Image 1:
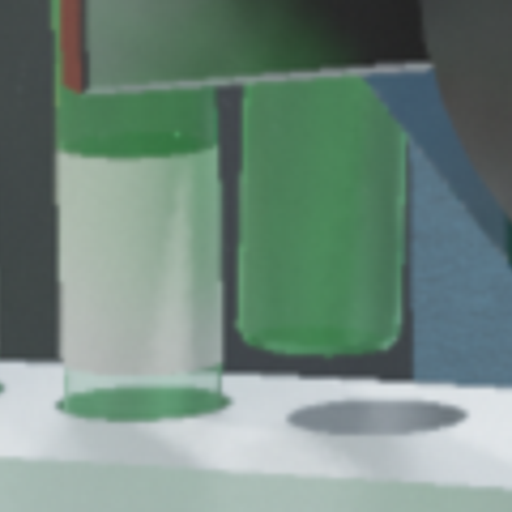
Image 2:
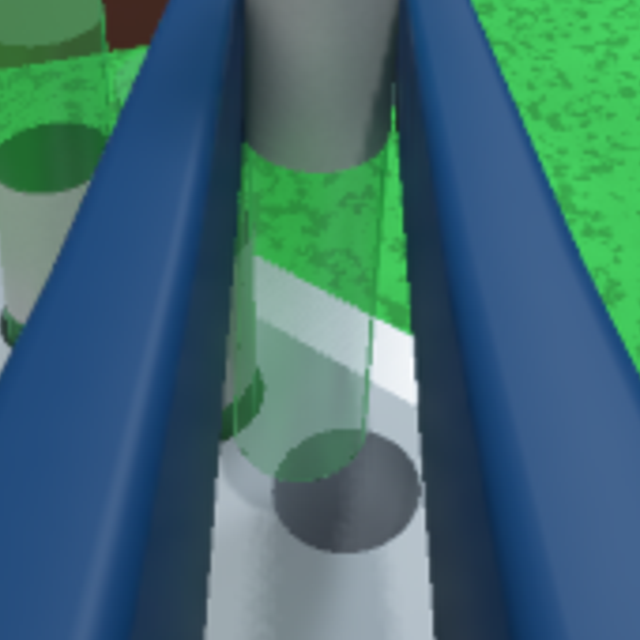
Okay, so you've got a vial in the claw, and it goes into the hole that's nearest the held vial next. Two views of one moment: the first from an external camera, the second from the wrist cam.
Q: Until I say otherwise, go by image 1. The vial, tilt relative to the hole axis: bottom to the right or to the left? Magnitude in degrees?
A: 3° left
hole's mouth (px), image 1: (377, 416)
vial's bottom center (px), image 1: (318, 340)
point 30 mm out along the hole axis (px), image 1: (372, 84)
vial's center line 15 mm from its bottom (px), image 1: (323, 174)
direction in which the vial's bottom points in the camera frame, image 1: [0.00, 0.97, 0.24]
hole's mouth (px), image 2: (346, 487)
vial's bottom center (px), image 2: (300, 431)
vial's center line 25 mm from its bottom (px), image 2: (310, 245)
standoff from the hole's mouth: 7.2 mm
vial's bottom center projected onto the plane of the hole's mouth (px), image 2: (300, 481)
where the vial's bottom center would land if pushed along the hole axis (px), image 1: (319, 419)

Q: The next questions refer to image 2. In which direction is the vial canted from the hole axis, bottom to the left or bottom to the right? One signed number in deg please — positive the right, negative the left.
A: -3
